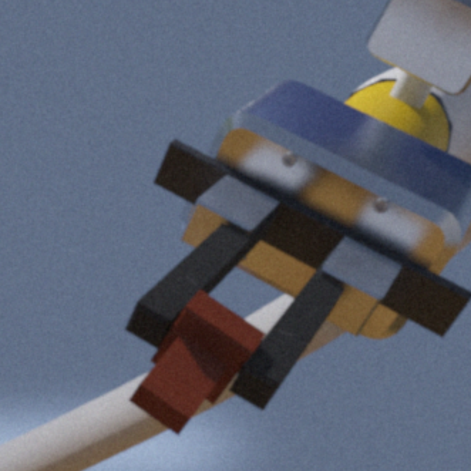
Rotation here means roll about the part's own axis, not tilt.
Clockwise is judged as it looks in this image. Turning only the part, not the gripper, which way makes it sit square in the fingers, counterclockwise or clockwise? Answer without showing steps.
Counterclockwise
